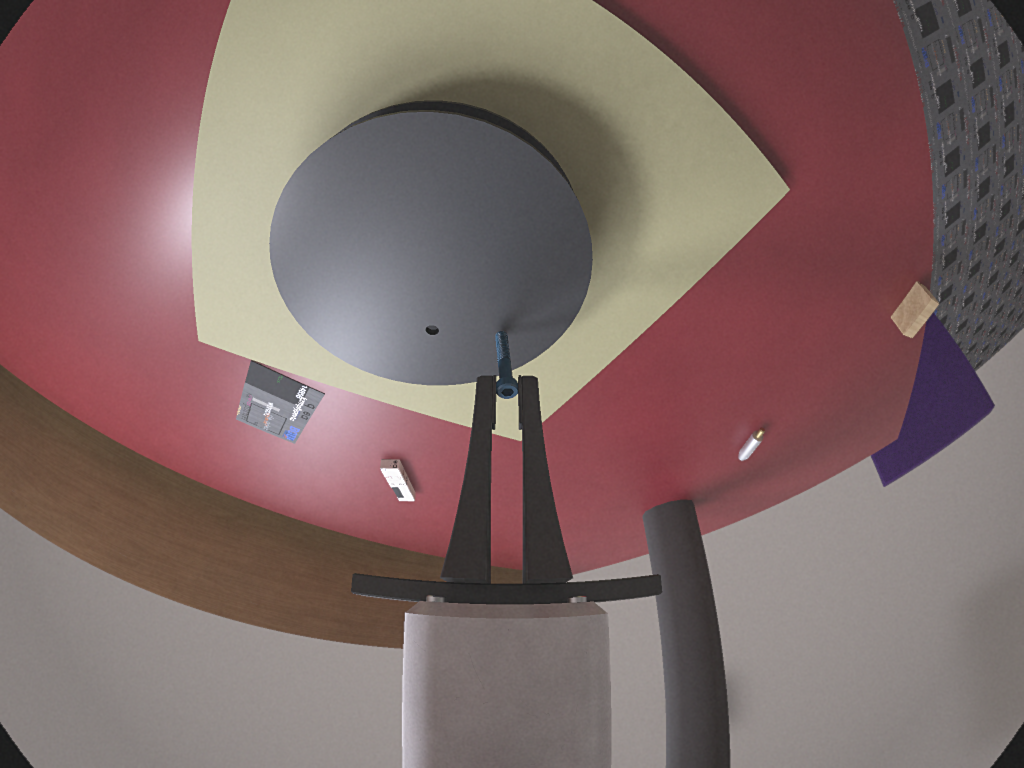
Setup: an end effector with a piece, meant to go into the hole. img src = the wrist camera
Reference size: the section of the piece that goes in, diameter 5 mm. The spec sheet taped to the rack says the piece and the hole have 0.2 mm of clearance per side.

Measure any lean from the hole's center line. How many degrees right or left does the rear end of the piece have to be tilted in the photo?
2° left.

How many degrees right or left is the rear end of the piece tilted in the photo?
2° right.

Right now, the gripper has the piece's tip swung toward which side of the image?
Left

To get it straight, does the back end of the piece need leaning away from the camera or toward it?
Away from the camera

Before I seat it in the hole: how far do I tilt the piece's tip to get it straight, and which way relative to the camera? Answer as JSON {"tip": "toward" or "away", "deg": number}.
{"tip": "toward", "deg": 6}

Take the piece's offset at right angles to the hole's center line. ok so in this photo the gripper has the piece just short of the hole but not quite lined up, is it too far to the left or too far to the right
too far to the right

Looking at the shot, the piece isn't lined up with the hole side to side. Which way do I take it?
Left

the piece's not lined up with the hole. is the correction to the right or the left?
to the left
